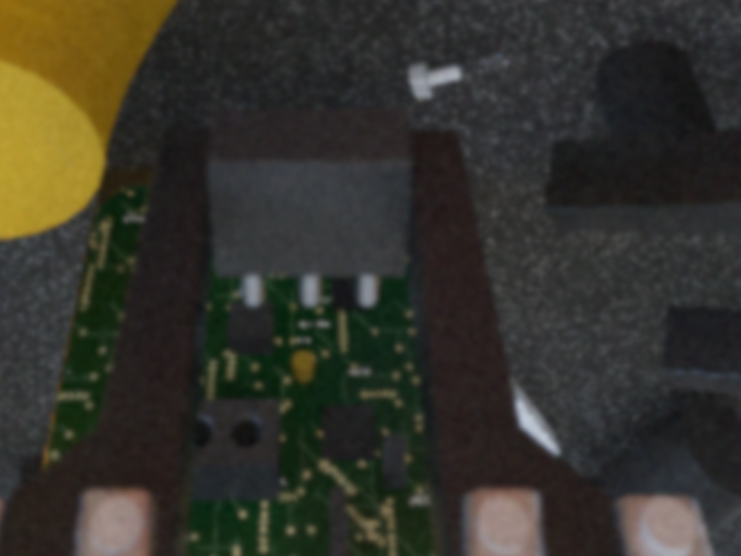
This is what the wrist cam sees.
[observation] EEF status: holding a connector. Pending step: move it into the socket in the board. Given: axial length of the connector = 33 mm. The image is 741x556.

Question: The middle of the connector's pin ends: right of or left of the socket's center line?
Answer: right
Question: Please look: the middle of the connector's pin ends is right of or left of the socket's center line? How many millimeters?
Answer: 18.2 mm right
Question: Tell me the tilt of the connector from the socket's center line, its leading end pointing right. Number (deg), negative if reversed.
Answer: -1
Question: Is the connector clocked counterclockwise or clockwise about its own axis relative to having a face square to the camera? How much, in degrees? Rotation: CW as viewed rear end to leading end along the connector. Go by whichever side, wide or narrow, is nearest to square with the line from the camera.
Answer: 0°
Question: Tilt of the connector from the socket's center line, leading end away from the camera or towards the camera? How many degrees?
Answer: 1° towards
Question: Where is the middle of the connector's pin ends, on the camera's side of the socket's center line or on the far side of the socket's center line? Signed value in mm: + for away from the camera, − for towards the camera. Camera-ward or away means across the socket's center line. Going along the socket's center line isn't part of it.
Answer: -4.4
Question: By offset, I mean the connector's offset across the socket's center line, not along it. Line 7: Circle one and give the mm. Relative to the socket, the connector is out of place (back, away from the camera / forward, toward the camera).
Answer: Forward, toward the camera, 4.4 mm
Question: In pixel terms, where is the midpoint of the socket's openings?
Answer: [197, 431]
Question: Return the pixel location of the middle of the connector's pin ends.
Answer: [309, 295]
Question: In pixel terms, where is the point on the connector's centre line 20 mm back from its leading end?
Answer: [309, 201]
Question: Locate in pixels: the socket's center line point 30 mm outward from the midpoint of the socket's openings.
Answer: [184, 323]
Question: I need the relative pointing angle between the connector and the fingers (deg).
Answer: 90
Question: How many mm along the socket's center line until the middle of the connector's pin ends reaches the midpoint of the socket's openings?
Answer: 40.1 mm
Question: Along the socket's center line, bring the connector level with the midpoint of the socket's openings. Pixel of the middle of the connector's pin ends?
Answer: [311, 445]
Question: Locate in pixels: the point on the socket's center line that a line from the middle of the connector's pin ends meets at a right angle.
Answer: [179, 281]
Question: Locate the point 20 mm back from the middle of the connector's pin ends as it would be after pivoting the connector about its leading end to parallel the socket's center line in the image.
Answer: [308, 203]
